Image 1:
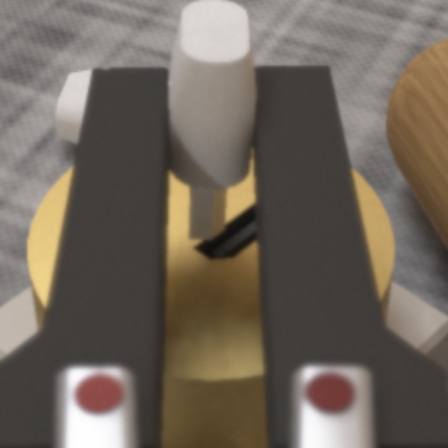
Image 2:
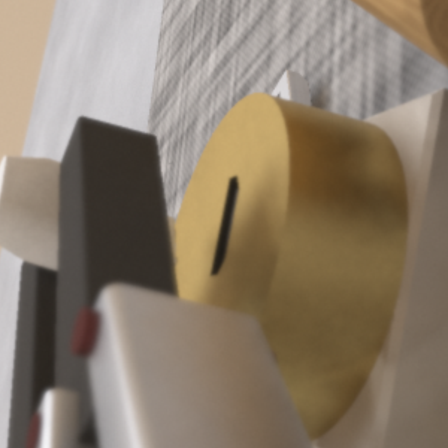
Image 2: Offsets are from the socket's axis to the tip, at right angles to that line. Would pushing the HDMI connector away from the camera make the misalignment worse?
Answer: Yes
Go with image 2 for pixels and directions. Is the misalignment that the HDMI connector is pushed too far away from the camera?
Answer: Yes
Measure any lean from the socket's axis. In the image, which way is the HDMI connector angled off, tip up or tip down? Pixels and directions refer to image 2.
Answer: Tip down
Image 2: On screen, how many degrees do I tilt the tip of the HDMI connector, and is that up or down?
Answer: 4°, up
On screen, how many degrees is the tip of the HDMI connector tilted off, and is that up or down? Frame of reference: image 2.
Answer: 4°, down
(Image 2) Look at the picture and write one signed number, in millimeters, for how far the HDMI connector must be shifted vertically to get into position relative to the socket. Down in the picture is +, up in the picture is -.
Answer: -6 mm
